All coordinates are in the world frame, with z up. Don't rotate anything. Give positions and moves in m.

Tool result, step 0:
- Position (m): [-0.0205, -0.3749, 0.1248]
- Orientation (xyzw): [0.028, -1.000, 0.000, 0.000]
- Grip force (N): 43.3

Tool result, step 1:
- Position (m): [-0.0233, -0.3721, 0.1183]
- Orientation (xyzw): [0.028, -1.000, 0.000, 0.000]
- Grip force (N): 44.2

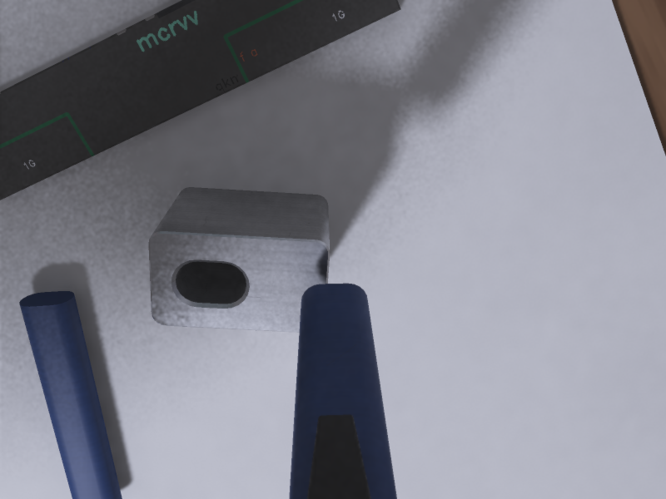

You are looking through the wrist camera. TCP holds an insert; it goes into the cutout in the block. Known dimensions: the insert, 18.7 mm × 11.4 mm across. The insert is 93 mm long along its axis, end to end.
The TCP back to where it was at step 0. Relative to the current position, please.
[0.0028, -0.0028, 0.0065]
